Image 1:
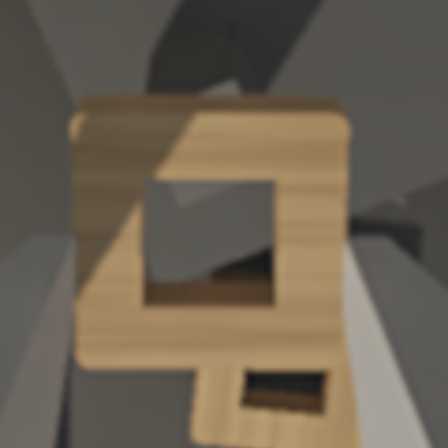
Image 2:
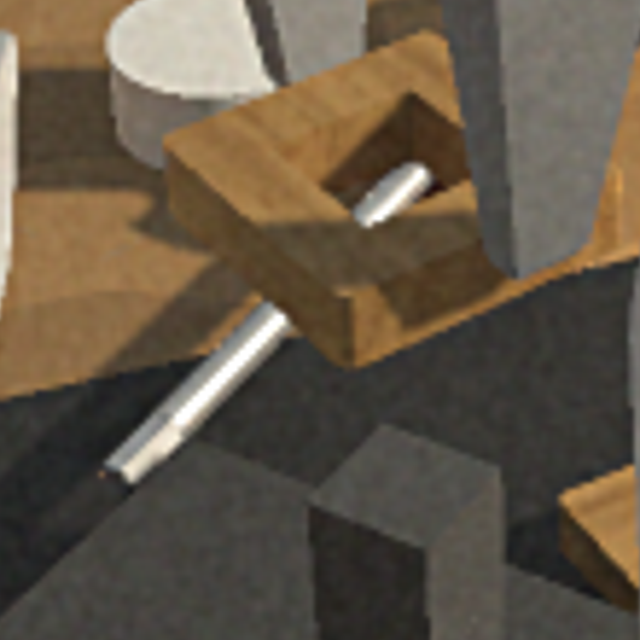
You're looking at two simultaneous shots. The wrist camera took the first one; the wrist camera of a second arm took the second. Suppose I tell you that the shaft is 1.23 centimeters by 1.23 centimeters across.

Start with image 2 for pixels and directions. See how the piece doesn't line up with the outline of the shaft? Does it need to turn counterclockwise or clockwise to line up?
counterclockwise

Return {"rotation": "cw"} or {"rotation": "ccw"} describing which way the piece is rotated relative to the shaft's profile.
{"rotation": "cw"}
